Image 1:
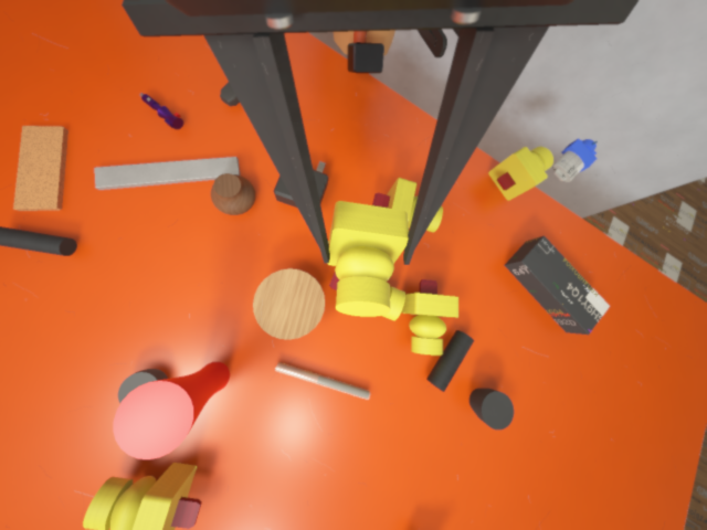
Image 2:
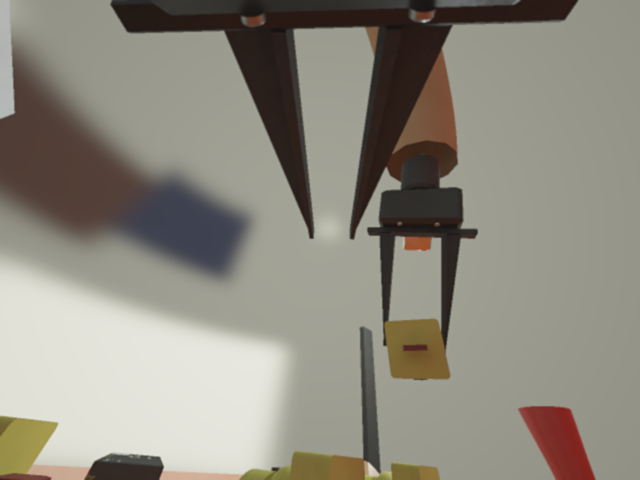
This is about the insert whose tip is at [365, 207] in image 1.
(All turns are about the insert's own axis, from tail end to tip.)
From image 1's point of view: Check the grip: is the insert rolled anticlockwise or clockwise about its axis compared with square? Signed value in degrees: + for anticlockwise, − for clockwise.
-12
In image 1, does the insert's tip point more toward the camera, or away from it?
Away
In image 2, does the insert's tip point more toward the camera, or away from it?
Toward
